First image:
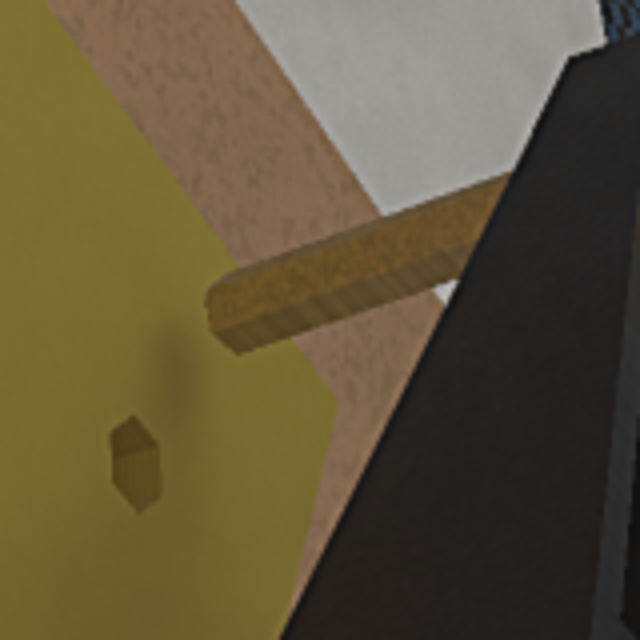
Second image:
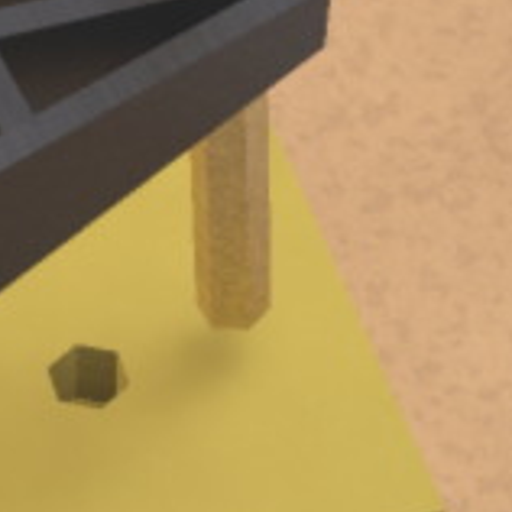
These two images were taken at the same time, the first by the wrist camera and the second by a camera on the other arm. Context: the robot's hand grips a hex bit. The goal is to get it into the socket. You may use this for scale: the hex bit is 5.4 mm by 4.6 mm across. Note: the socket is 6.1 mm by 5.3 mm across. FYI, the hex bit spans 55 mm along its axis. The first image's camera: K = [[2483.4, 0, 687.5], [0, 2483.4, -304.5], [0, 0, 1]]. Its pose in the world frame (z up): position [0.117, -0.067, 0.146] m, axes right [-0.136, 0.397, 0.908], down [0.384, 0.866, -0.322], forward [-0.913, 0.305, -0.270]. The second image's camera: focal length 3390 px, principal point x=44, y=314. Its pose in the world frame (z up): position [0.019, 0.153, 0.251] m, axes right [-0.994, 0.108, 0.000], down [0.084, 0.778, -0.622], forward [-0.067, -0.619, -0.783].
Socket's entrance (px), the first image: x=136, y=464
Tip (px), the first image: x=226, y=316
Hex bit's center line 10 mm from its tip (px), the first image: x=353, y=271
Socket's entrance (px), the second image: x=88, y=376
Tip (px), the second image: x=233, y=308
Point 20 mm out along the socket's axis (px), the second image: x=91, y=193
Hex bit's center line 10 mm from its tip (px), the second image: x=231, y=209
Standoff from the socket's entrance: 3.8 mm
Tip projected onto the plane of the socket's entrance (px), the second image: x=231, y=340
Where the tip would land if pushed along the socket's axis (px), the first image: x=176, y=330
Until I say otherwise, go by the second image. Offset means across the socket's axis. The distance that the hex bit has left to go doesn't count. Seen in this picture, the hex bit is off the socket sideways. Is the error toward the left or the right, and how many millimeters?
Toward the right, 10.1 mm
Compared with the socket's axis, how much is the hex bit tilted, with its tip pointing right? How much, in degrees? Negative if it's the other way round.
4
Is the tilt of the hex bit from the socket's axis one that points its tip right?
Yes
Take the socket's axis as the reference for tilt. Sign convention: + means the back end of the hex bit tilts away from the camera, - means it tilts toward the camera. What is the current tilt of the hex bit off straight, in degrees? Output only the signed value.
+4
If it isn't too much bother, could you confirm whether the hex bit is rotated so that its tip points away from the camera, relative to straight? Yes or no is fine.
No
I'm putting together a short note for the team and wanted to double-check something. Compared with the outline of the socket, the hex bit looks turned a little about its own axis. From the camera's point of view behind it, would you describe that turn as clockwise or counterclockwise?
Counterclockwise
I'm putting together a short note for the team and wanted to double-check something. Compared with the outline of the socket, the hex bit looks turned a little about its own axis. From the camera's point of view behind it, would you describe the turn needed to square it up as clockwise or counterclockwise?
Clockwise
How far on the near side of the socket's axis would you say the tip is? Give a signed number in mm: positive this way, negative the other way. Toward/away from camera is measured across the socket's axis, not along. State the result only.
-3.8
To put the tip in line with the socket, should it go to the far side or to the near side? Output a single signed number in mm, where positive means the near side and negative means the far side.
3.8
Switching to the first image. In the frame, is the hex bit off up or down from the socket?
up
